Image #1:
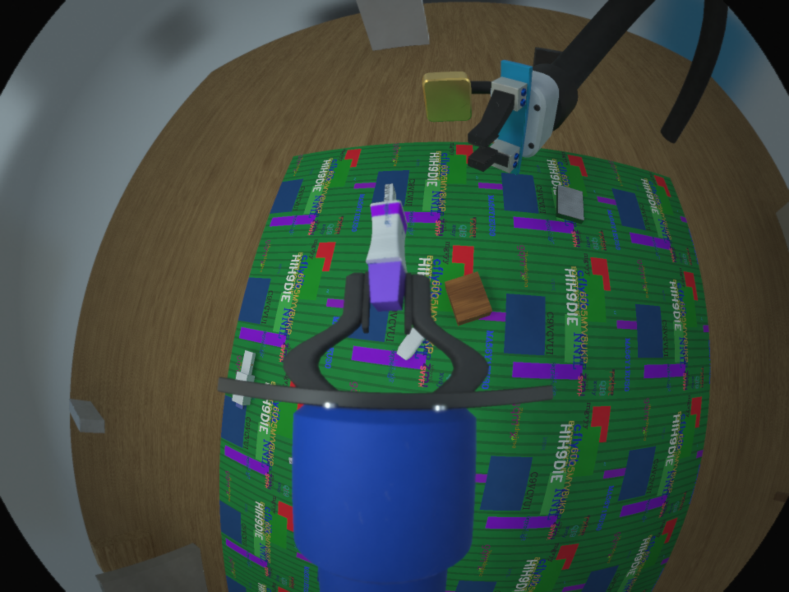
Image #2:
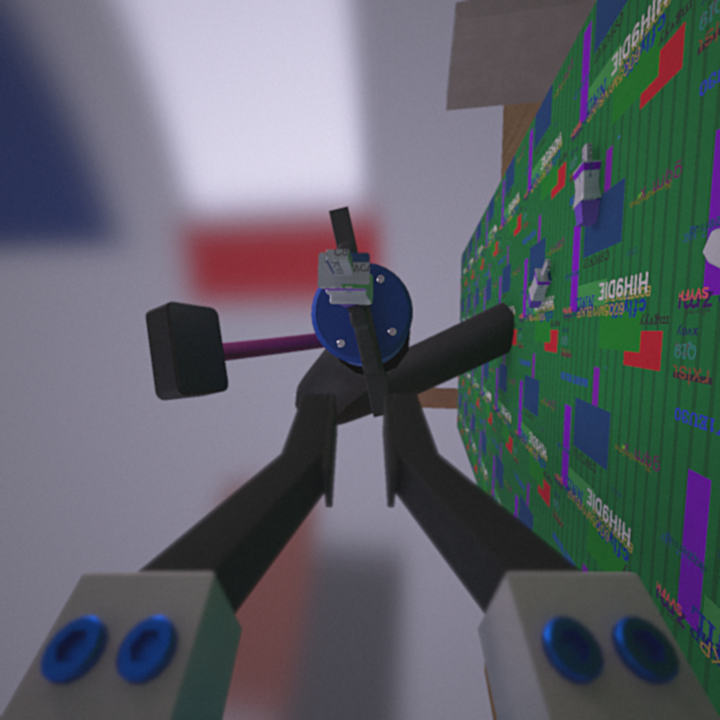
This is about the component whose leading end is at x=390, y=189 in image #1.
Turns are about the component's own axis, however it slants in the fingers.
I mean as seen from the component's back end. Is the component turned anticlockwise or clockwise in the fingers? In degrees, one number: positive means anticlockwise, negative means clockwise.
14
